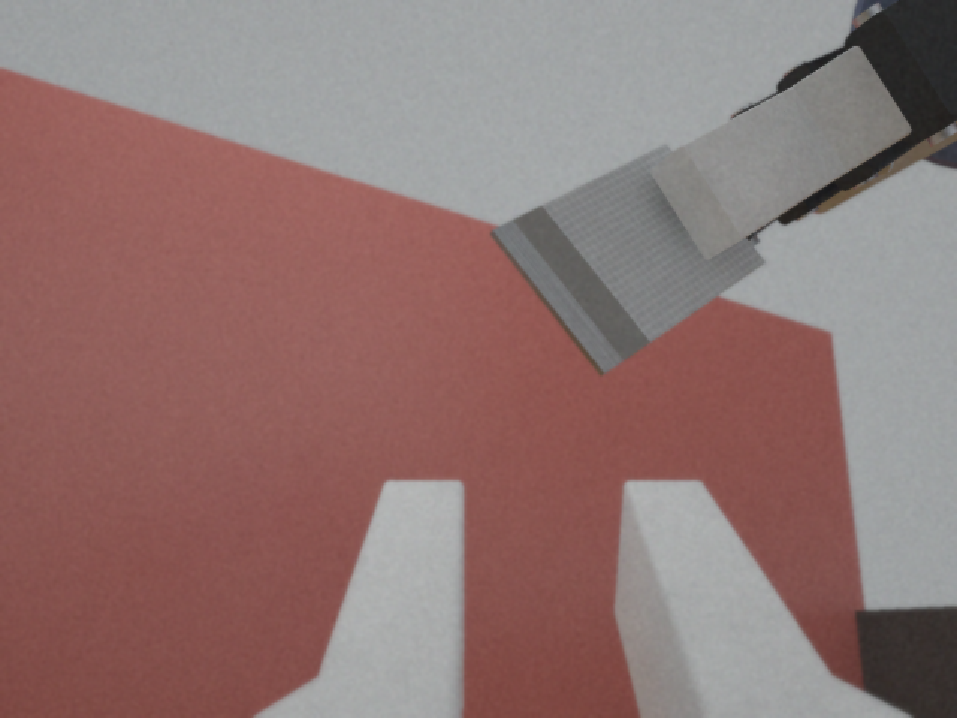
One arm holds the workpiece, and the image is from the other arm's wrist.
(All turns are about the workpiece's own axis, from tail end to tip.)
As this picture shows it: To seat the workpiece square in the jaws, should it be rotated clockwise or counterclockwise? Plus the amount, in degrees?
Clockwise, 10°
